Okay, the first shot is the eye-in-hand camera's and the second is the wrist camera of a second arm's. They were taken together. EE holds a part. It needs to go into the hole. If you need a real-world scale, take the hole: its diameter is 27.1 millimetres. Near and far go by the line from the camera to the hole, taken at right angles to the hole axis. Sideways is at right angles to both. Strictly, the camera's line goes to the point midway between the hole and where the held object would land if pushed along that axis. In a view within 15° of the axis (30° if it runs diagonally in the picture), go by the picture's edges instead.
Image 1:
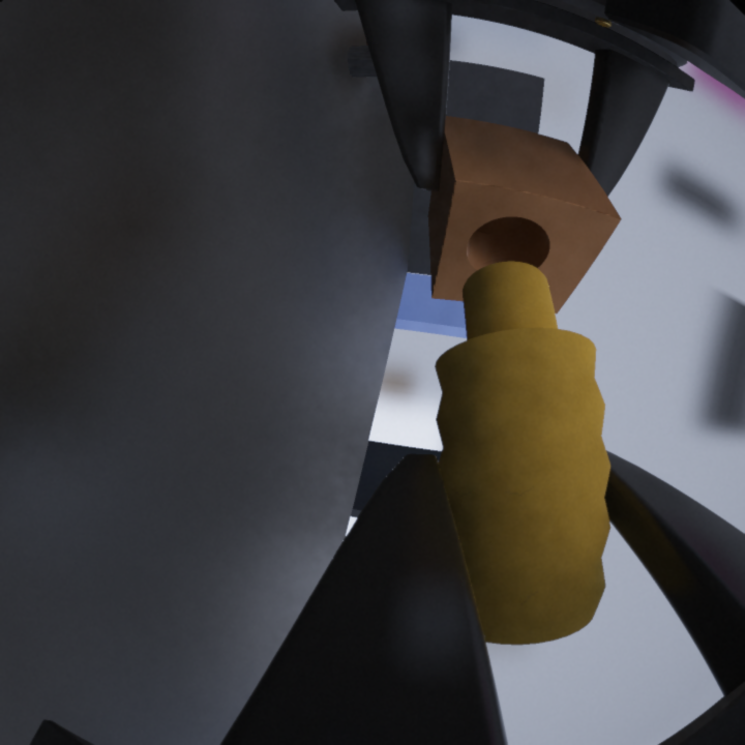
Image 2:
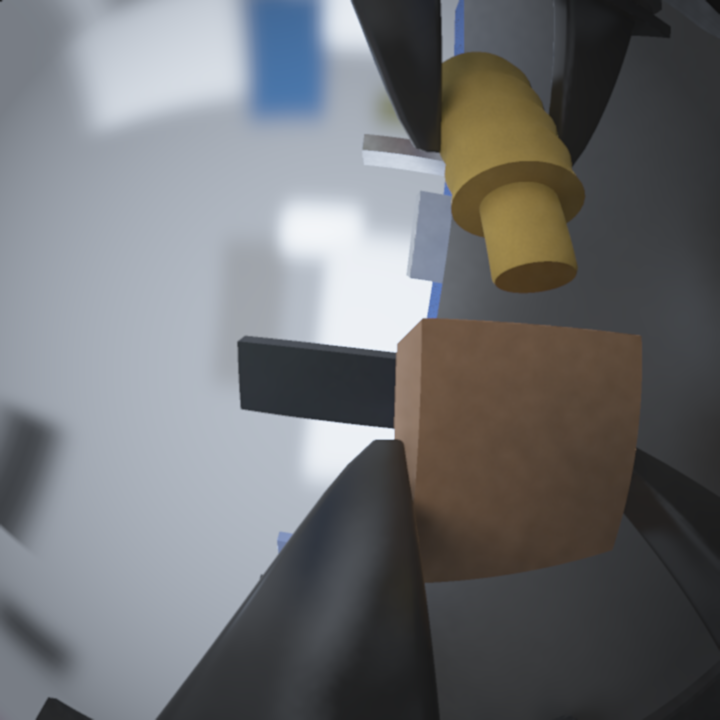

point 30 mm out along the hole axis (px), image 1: (526, 330)
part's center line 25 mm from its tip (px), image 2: (518, 202)
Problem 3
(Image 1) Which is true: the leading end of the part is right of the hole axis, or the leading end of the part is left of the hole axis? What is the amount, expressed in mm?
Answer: 3.6 mm left
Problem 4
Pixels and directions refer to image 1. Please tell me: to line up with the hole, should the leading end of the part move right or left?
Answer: right
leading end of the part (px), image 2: (535, 279)
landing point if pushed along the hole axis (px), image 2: (539, 338)
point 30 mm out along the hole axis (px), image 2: (517, 230)
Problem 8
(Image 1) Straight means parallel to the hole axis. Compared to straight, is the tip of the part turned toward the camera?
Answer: Yes
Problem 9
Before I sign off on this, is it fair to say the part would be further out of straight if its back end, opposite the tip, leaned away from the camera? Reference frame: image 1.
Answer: Yes
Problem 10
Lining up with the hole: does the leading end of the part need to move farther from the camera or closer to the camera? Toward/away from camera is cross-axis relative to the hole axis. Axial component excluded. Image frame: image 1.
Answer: farther
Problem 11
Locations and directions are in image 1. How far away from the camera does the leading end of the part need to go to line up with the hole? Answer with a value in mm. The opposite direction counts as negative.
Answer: 2.1
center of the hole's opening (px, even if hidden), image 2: (525, 338)
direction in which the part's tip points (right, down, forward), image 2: [0.01, 0.99, -0.11]
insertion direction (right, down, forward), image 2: [-0.02, 1.00, 0.00]
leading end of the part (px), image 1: (504, 286)
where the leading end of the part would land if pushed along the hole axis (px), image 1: (496, 247)
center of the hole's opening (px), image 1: (508, 250)
